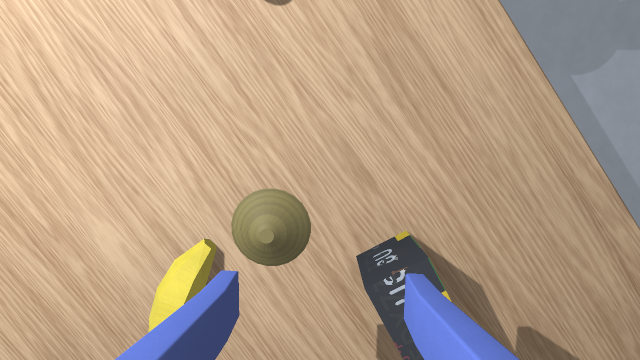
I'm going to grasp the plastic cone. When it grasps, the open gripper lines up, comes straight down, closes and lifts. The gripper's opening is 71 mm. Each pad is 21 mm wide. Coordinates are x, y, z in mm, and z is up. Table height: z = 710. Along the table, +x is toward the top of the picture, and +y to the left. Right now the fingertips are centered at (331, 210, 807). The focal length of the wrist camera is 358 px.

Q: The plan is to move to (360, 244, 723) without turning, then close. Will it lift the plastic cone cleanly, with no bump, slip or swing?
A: No.

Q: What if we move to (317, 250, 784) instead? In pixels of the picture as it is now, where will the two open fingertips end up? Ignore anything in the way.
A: (169, 301) and (312, 303)

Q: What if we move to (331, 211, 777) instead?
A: (250, 268) and (390, 270)

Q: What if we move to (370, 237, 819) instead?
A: (158, 212) and (343, 214)
